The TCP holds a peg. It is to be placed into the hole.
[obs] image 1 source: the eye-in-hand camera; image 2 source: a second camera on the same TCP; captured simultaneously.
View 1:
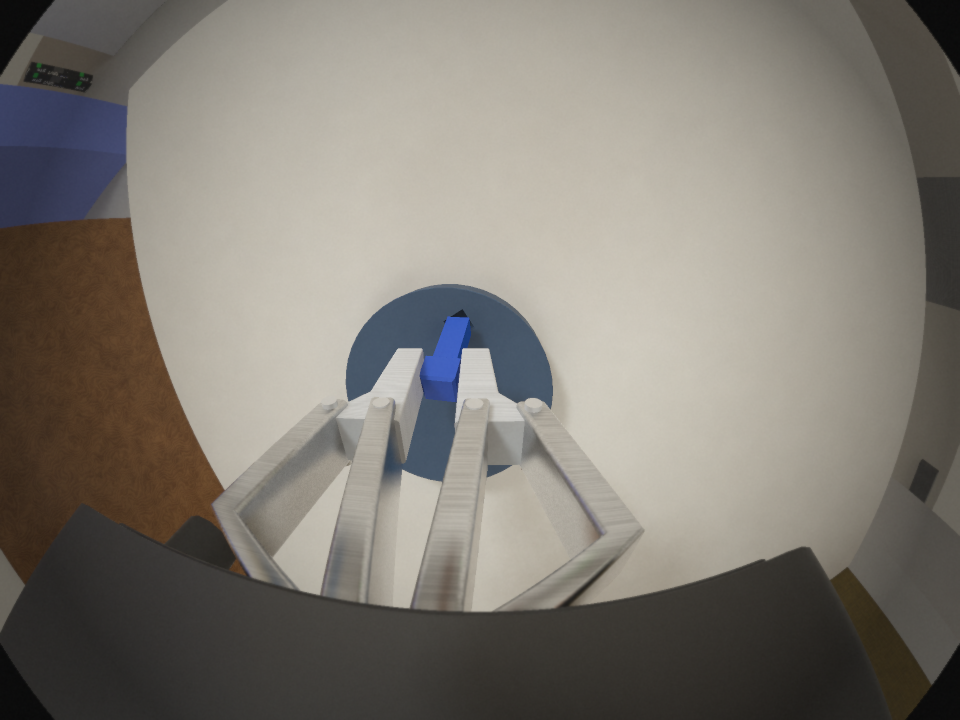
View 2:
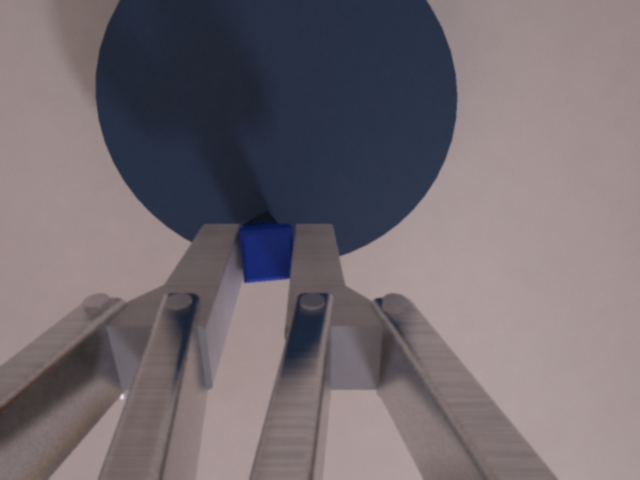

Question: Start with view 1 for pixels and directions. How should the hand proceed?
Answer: Swing the peg's back end 7° right and 28° up in the image, pivoting on its leading end. Twist it 33° counterclockwise, as seen from its back end. Shift the peg 0.6 mm left. Then push it straight in.
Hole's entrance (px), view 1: (459, 324)
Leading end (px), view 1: (459, 325)
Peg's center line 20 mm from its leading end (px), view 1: (448, 359)
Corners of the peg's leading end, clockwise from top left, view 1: (447, 316), (469, 317), (471, 334), (450, 333)
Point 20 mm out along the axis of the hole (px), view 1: (453, 334)
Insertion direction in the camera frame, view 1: [0.05, -0.29, 0.96]
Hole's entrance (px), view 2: (264, 228)
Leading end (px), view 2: (261, 236)
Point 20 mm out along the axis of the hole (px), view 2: (260, 268)
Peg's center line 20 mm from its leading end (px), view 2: (265, 246)
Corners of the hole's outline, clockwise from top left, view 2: (242, 225), (267, 210), (285, 231), (260, 245)
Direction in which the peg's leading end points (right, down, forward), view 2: [-0.17, -0.14, 0.98]
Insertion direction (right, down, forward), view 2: [-0.05, -0.60, 0.80]
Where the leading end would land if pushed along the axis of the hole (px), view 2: (262, 229)
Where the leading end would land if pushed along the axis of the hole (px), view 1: (460, 323)
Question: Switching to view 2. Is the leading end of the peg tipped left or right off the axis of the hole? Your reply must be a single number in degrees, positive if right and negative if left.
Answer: -3
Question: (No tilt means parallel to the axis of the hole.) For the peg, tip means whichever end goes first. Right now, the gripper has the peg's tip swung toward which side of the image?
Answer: Left
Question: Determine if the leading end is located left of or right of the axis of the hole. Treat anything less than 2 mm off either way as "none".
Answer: none
